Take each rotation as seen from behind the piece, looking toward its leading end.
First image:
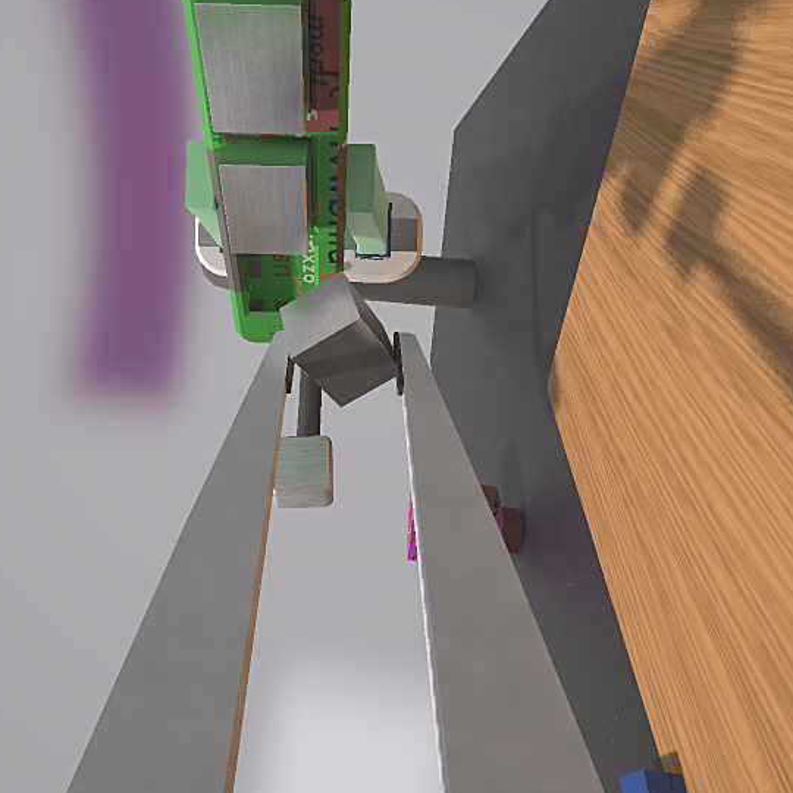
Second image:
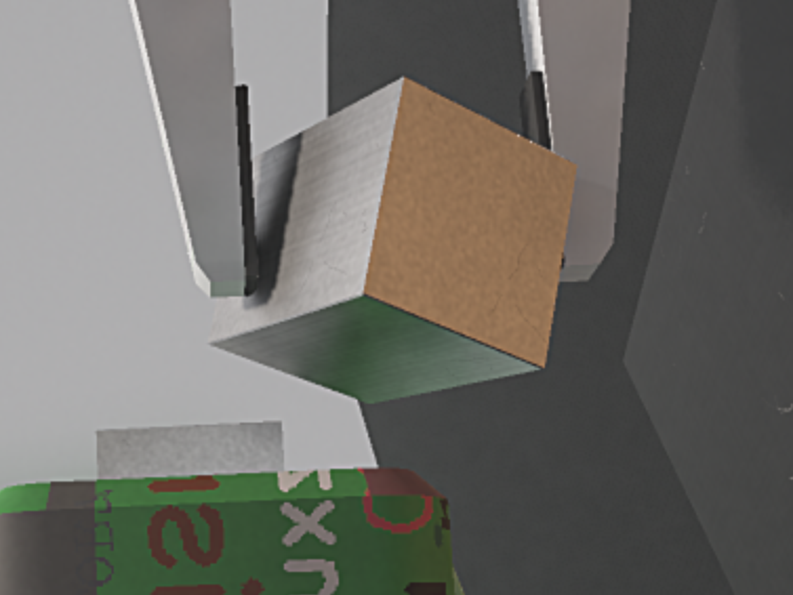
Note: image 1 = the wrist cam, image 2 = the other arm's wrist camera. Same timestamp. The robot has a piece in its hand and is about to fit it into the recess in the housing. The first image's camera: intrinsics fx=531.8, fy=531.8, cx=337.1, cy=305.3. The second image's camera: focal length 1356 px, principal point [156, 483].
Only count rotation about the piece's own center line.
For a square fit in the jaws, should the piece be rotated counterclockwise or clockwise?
Clockwise
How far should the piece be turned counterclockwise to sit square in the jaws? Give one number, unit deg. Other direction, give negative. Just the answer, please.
-30
